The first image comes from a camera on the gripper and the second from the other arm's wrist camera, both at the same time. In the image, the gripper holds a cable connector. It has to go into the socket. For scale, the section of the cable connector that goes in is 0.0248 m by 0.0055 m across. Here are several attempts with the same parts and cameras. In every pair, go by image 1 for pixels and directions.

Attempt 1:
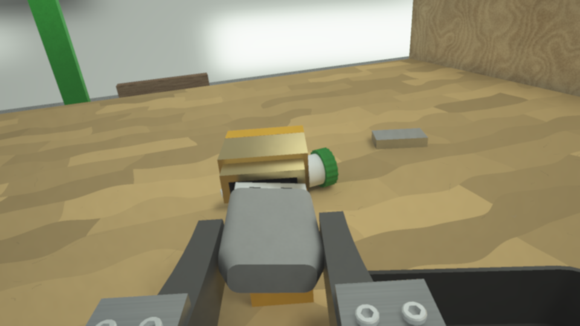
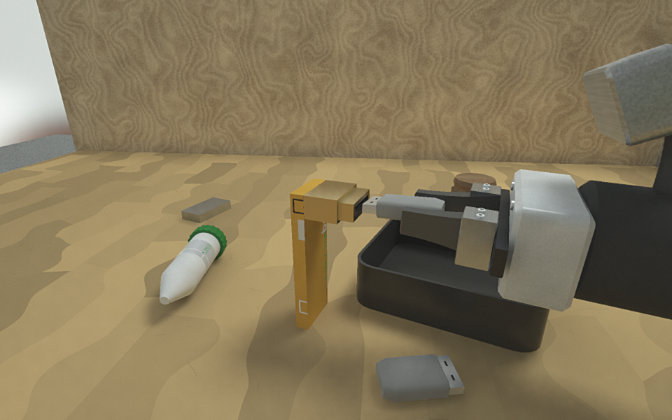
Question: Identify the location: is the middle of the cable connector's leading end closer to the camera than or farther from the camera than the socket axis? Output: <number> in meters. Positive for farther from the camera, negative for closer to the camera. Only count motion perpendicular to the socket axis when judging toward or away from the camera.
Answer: -0.0006

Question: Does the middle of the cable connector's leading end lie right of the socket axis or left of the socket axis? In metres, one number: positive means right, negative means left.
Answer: 0.0025

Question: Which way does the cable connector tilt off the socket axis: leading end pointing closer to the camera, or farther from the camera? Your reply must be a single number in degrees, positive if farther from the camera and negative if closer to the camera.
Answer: 2
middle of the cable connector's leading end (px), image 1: (270, 189)
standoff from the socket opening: 0.0029 m

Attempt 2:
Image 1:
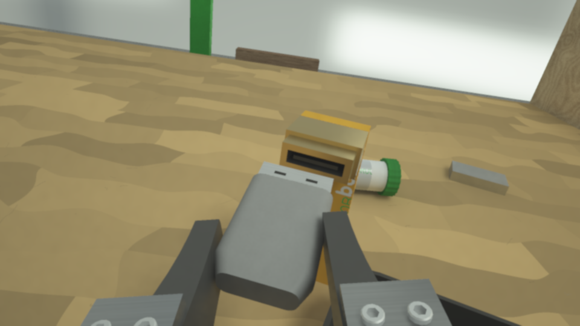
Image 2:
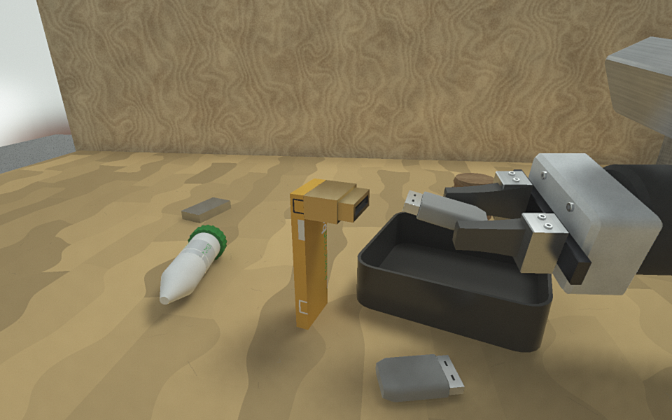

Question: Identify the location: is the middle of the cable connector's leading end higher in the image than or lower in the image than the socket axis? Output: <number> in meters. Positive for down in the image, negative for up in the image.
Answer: -0.0074

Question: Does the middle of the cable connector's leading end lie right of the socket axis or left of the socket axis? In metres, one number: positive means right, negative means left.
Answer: 0.0008

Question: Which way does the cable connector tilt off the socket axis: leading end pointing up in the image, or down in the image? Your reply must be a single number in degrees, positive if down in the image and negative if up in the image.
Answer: -13
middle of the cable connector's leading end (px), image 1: (297, 175)
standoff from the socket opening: 0.0278 m
